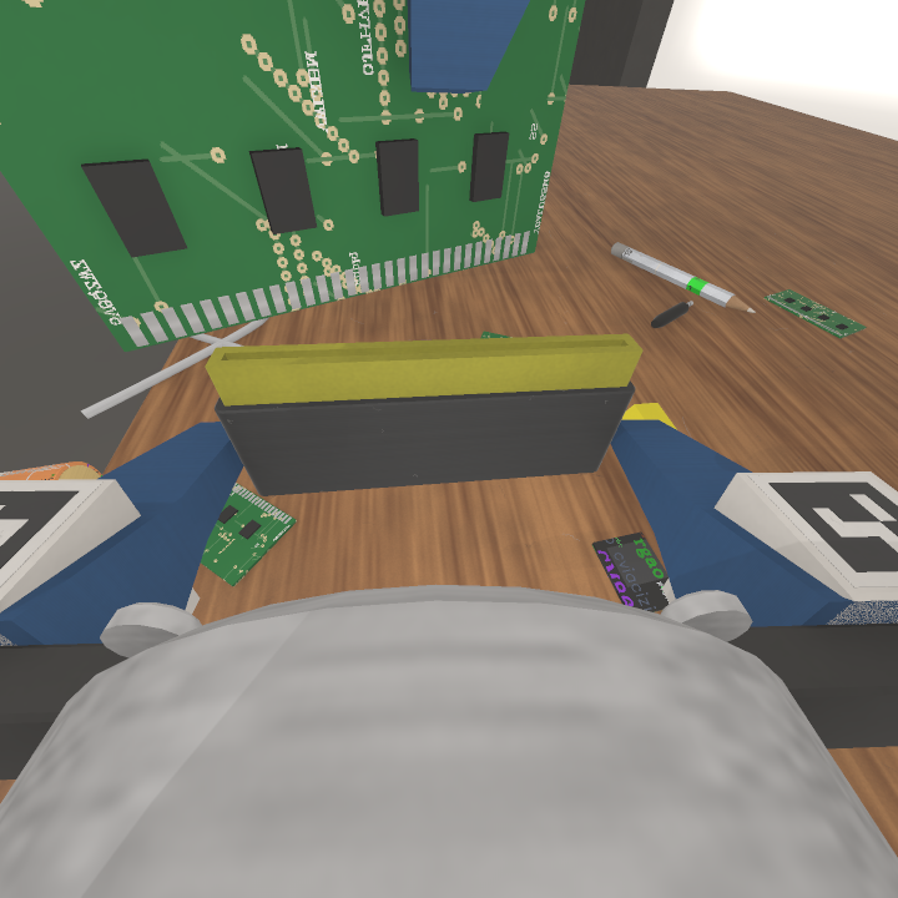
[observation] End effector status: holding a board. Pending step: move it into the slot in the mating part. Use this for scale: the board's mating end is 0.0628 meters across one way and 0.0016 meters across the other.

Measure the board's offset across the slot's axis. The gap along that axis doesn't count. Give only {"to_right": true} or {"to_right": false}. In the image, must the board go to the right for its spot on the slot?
{"to_right": true}

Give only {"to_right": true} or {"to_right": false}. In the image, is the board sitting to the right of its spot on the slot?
{"to_right": false}

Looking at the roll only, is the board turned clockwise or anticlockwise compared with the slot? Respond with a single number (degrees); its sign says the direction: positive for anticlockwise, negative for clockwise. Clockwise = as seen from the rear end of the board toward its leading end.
26

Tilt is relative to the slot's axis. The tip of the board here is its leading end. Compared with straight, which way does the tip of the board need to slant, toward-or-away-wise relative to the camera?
Toward the camera

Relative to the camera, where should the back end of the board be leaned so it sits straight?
Away from the camera

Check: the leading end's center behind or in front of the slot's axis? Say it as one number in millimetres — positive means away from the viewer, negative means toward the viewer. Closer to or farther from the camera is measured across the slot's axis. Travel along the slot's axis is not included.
4.4

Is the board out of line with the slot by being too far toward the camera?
No
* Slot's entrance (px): (435, 349)
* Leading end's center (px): (372, 290)
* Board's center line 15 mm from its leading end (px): (358, 167)
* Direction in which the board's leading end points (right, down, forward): [-0.04, 0.67, 0.74]
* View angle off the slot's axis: 59°
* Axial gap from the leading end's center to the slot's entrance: 7.5 mm
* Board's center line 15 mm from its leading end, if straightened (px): (358, 166)
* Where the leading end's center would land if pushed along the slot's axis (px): (377, 336)
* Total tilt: 3°
